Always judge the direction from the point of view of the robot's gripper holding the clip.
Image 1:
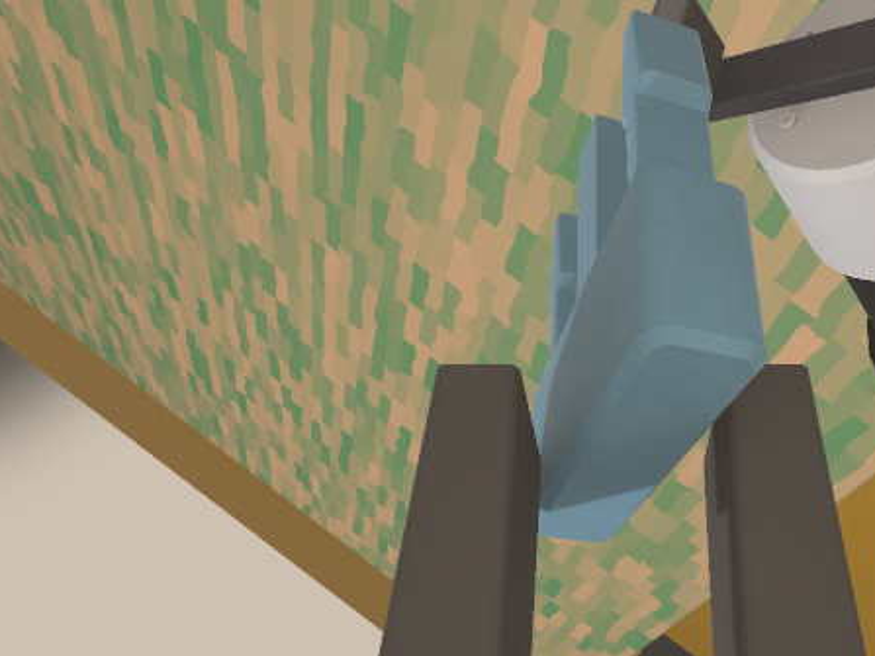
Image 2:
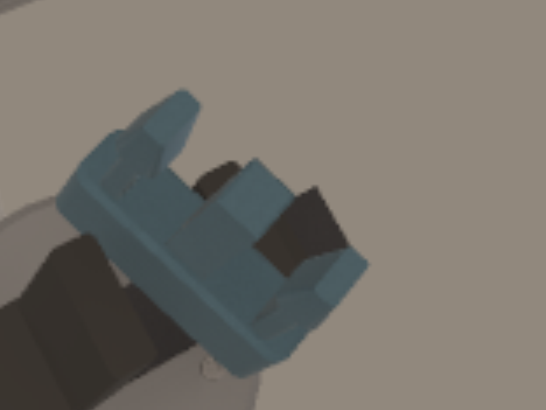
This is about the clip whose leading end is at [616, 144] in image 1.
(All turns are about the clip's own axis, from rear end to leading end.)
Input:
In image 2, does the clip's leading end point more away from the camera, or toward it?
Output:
Toward
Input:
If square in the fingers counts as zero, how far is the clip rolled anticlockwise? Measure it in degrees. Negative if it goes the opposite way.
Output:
-20
